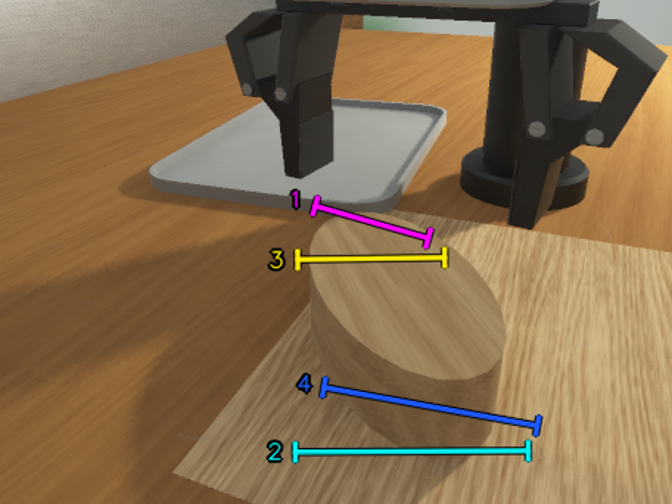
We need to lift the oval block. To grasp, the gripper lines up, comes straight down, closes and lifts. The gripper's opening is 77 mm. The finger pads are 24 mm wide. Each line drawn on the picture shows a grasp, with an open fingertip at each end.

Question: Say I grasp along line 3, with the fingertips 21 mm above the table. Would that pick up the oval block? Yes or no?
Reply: Yes
